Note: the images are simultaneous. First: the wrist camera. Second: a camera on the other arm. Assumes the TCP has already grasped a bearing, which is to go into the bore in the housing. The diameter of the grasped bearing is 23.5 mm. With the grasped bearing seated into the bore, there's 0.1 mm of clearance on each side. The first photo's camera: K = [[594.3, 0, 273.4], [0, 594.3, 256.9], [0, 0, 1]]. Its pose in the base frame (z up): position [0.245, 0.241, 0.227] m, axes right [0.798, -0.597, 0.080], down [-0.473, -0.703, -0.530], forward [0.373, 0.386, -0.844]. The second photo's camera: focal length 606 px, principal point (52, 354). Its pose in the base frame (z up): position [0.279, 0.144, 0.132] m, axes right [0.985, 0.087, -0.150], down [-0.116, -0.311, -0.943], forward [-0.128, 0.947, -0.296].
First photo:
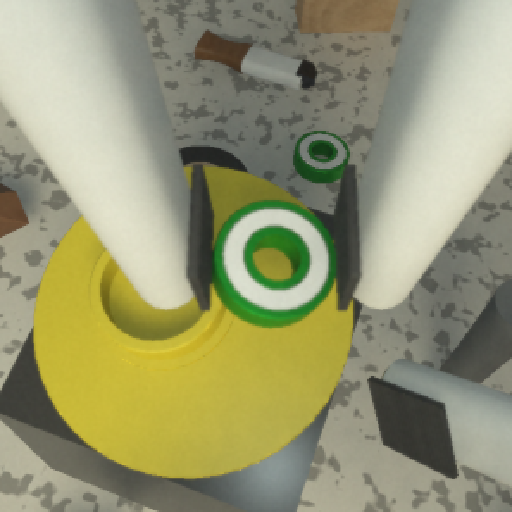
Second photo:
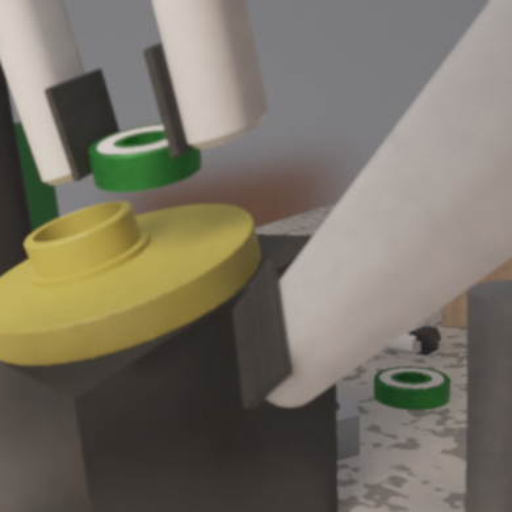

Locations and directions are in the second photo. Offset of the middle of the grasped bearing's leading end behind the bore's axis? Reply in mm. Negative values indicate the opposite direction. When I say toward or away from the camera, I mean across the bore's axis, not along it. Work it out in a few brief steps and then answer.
The second photo: leading end at (147, 173), bore at (76, 222)
The first photo: leading end at (269, 269), bore at (156, 284)
Let g be the gap along the axis, d the offset away from the second photo's camera, and s the offset to the right in the second photo
s ≈ 19.1 mm
In the second photo it looks 4.6 mm out along the axis: 0.98 g + 0.21 d - 0.01 s = 4.6
In the first photo it looks -9.2 mm out along the axis: 0.34 g + 0.94 d + 0.06 s = -9.2
Solving: g = 7.9 mm, d = -13.8 mm
So: -13.8

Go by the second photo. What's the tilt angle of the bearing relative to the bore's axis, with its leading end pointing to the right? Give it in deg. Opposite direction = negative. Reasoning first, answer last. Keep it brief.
Leading end at (147, 173)
10 mm back along its center line: (141, 126)
If it were straight, that would be at (133, 127)
The difference has a component of 7.2 px to the right
At about 4.84 px/mm, that's 7.2 / 4.84 = 1.5 mm
Its back end leans asin(1.5 / 10) = 9° that way, so its leading end points to the left
So: -9

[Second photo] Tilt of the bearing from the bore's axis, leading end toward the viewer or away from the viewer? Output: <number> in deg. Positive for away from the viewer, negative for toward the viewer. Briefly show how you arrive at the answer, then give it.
Leading end at (147, 173)
10 mm back along its center line: (141, 126)
If it were straight, that would be at (133, 127)
The difference has a component of 0.8 px toward the viewer
At about 0.61 px/mm, that's 0.8 / 0.61 = 1.3 mm
Its back end leans asin(1.3 / 10) = 7° that way, so its leading end points away from the viewer
So: 7

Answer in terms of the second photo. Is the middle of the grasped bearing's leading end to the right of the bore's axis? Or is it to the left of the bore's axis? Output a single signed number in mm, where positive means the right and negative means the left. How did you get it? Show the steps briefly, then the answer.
Leading end at (147, 173), bore at (76, 222)
Gap along the axis ≈ 8.0 mm
Pushed straight in, it lands at (157, 207)
Its miss has a component of 81.3 px to the right
Scale that way ≈ 4.26 px/mm
Offset = 81.3 / 4.26 = 19.1 mm
So: 19.1
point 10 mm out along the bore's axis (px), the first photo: (147, 269)
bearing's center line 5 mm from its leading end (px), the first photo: (274, 261)
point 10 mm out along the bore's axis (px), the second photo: (62, 184)
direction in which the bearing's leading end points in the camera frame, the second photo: [0.21, 0.83, 0.52]
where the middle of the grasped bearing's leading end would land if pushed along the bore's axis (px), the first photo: (270, 281)
